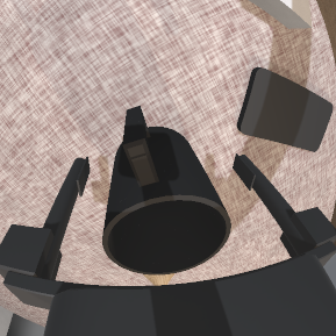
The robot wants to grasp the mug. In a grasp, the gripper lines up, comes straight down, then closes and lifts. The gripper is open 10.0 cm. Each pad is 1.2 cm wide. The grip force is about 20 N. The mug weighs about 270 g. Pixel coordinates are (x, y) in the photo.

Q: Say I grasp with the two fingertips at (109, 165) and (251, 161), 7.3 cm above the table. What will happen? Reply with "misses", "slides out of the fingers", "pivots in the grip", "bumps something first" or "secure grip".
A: secure grip
